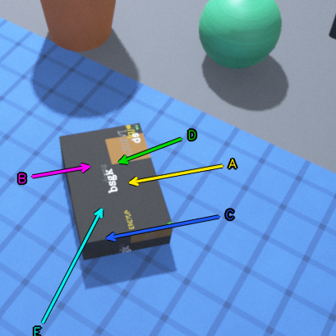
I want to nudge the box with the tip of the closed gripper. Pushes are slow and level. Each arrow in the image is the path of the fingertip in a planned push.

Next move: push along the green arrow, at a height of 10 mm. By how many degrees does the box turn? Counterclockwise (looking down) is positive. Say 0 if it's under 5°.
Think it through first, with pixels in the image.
The push goes from (180, 139) to (120, 161).
In the image, it goes mostly left.
The center of mass is at (112, 188).
The push's line passes above the center of mass.
Pushing left, above the center of mass, turns it counterclockwise.
Answer: 29
